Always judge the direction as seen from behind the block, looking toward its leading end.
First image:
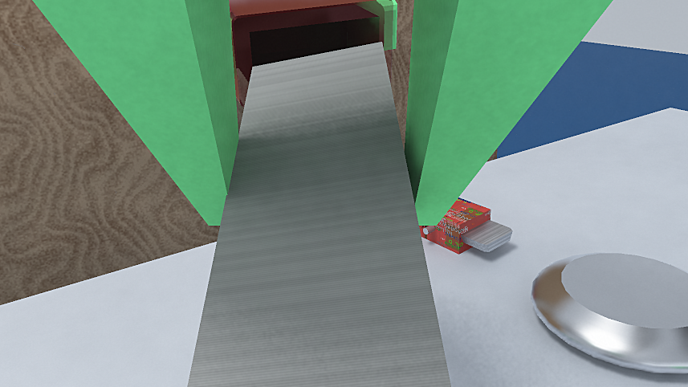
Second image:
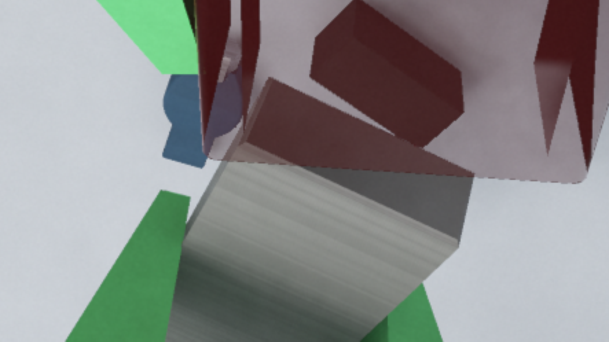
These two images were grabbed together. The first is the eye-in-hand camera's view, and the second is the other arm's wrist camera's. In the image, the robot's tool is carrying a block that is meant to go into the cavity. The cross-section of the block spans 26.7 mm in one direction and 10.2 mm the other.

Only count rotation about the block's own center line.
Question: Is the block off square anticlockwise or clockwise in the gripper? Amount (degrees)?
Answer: 11° anticlockwise
